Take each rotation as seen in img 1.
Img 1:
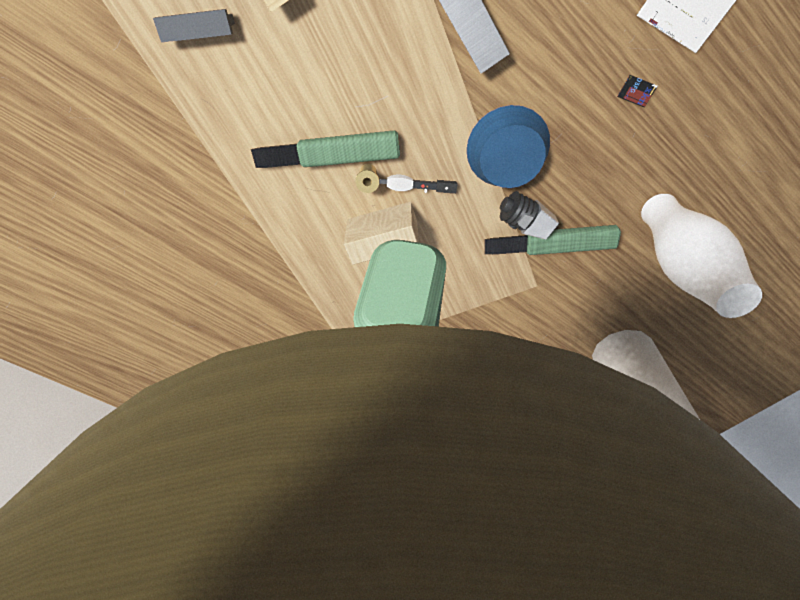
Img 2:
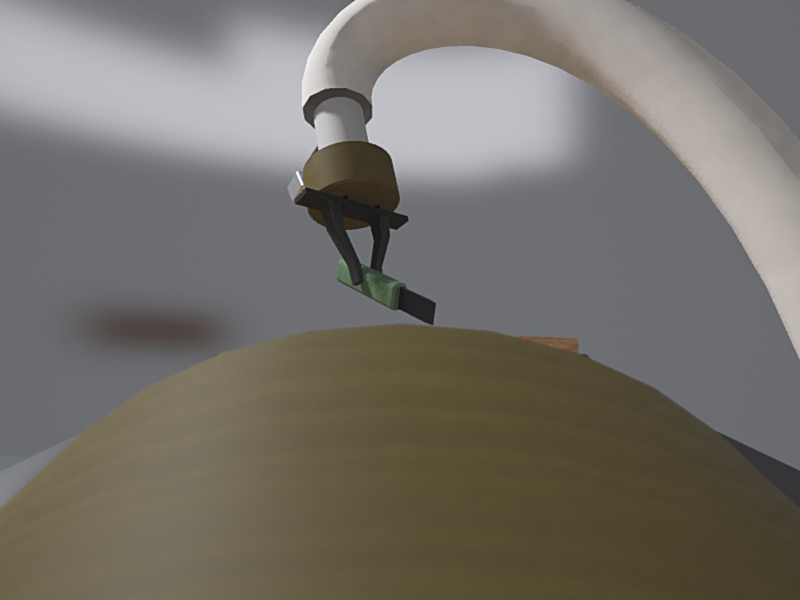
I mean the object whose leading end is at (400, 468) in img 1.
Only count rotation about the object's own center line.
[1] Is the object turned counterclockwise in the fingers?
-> no
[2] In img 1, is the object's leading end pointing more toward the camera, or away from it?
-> away
